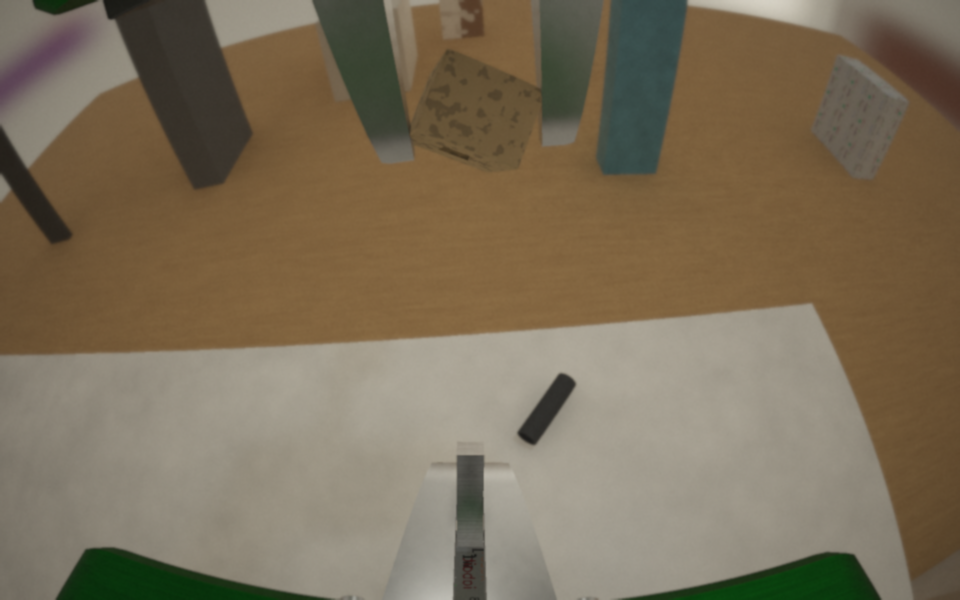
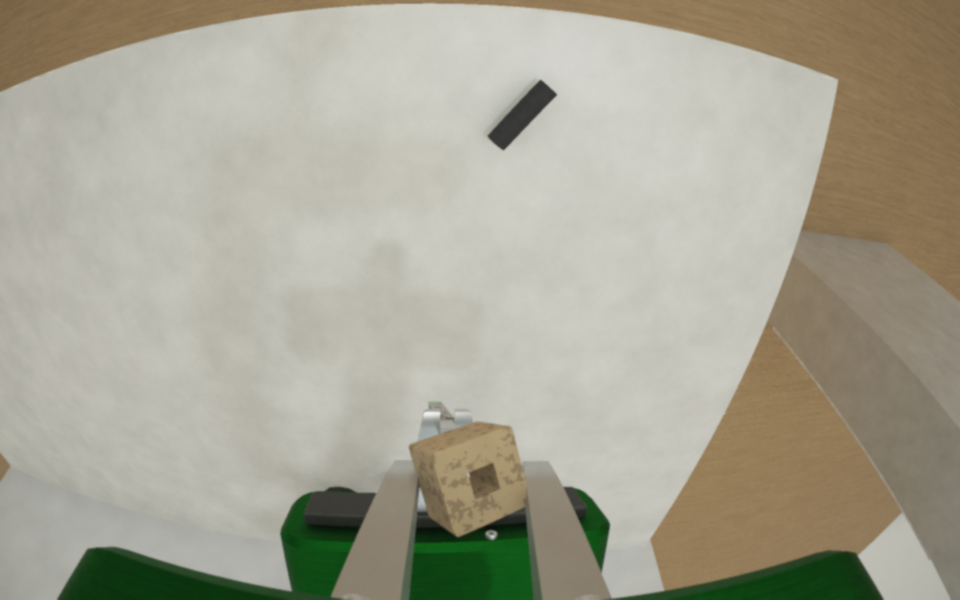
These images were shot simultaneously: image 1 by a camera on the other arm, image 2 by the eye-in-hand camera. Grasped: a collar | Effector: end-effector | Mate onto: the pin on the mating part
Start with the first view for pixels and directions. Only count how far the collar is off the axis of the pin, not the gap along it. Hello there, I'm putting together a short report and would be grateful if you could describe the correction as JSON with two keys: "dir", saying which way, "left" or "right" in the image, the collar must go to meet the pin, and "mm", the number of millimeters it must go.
{"dir": "right", "mm": 3.3}
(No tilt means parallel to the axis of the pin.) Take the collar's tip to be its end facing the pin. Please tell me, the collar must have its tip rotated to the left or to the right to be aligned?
To the right.
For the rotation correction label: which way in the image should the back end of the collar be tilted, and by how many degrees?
Left, 18.9°
